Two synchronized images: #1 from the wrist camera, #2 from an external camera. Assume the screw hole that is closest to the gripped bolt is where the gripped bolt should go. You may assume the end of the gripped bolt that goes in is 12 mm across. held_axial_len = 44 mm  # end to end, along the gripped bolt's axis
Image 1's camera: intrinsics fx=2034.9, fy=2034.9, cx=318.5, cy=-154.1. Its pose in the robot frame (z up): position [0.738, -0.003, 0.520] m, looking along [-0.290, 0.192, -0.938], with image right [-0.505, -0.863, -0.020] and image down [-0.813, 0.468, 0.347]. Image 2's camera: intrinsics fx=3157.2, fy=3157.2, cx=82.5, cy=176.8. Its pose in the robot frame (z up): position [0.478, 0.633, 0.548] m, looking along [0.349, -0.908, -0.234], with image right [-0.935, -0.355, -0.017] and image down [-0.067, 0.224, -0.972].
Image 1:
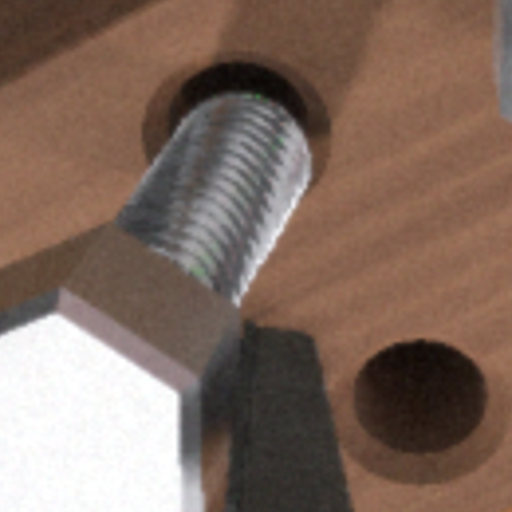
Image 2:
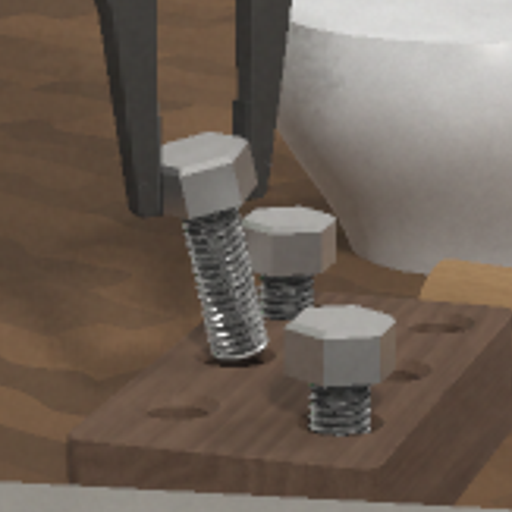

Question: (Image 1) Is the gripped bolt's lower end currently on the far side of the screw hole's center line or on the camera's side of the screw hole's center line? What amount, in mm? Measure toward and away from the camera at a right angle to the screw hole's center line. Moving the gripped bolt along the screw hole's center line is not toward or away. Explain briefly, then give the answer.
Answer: Image 1: tip at [246, 151], screw hole at [237, 137]
Image 2: tip at [240, 348], screw hole at [234, 355]
Let g be the gap along the axis, d the offset away from image 1's camera, and s the offset to the right in image 1
s ≈ 1.0 mm
In image 1 it looks 1.1 mm out along the axis: 0.48 g + 0.88 d = 1.1
In image 2 it looks 1.4 mm out along the axis: 0.96 g - 0.24 d + 0.16 s = 1.4
Solving: g = 1.4 mm, d = 0.5 mm
So: Far side, 0.5 mm
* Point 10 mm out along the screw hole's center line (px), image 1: [230, 195]
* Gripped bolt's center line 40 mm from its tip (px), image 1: [82, 406]
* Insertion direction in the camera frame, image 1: [0.02, -0.35, 0.94]
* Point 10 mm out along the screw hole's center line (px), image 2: [234, 308]
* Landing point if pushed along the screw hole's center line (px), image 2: [240, 355]
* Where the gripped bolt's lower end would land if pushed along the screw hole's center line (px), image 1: [247, 143]
